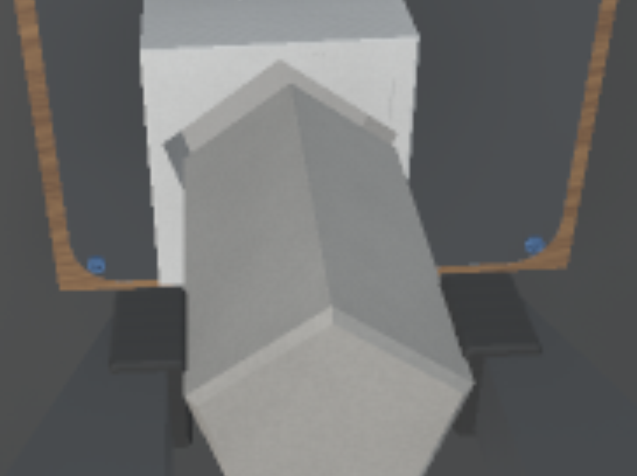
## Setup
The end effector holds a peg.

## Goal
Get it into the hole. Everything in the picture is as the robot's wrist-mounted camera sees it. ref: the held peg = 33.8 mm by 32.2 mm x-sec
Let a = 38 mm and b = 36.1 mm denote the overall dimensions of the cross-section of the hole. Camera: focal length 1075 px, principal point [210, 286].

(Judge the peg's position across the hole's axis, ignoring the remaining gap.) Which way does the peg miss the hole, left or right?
right

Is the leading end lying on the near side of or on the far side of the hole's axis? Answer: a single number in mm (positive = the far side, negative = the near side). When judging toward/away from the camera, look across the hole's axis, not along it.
+0.6

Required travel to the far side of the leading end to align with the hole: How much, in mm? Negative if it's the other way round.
-0.6
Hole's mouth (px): [280, 171]
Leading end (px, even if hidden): [289, 179]
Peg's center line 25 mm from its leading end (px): [303, 266]
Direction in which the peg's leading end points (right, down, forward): [-0.02, -0.58, 0.81]
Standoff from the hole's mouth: 2.0 mm
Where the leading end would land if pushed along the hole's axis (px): [288, 173]
